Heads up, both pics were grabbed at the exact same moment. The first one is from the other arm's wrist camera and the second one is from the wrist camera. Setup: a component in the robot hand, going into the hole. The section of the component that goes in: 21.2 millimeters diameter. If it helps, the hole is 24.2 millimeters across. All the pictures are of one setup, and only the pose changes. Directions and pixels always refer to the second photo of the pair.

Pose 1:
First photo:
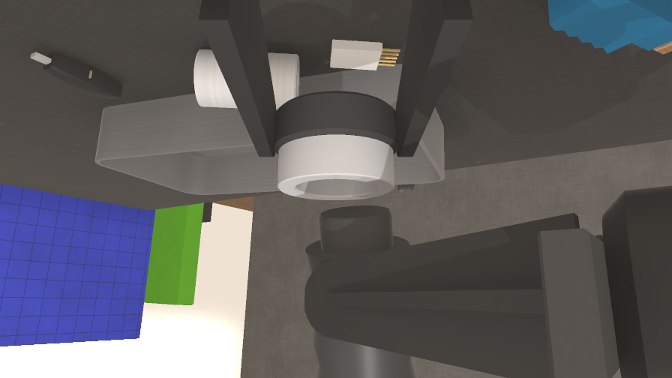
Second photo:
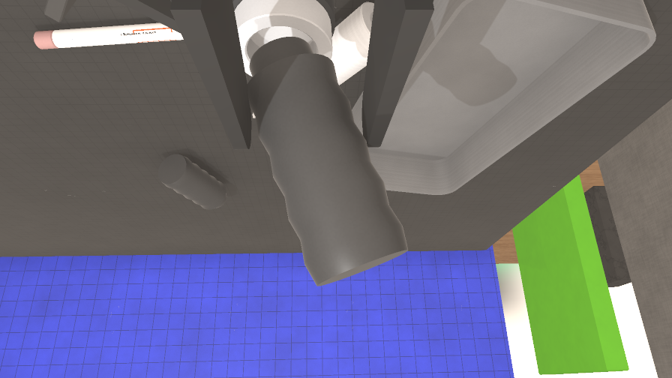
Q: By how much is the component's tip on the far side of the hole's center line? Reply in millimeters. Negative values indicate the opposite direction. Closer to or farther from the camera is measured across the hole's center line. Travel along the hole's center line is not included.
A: -7

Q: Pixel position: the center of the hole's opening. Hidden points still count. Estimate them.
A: (281,53)

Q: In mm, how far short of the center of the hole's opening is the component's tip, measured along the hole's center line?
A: 8 mm

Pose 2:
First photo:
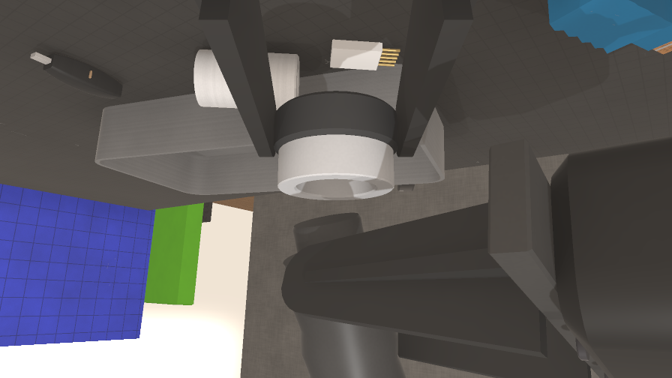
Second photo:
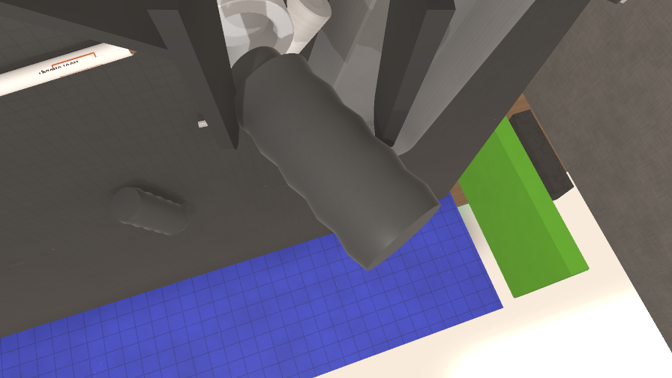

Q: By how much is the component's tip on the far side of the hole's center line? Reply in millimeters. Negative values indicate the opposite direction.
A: 4

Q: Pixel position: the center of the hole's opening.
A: (242,43)

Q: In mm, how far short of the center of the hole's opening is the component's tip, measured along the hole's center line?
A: 9 mm

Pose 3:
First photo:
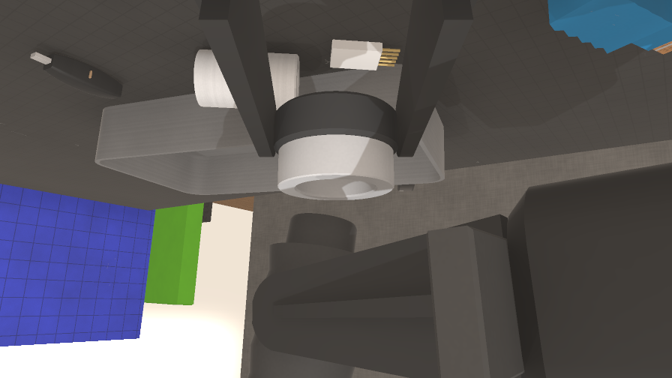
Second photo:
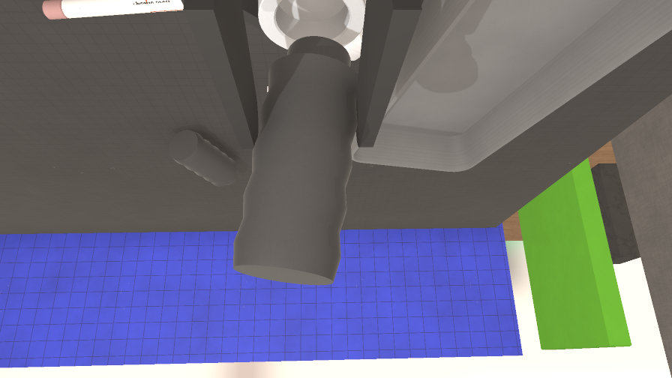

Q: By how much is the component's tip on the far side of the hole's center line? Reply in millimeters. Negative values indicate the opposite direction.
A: 6

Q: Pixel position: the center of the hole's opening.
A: (312,19)

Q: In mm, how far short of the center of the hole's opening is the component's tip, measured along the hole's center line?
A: 10 mm
